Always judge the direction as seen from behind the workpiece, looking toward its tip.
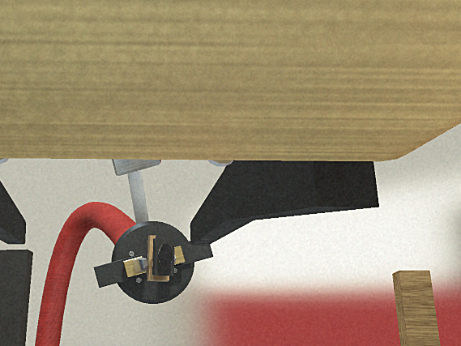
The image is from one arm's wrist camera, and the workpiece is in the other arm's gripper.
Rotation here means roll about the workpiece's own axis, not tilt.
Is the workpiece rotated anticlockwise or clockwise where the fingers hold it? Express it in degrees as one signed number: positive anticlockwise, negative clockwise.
17.1

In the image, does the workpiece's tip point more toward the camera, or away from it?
Toward

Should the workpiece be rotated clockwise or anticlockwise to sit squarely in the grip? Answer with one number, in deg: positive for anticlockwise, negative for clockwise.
-17.1
